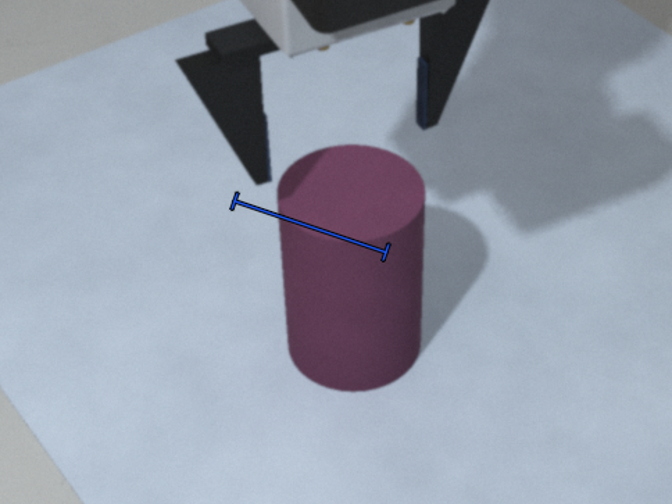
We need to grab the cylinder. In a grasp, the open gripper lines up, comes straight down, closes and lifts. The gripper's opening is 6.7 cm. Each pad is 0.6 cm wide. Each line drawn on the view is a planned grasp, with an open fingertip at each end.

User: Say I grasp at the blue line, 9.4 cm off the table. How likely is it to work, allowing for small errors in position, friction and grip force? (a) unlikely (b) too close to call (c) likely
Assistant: a
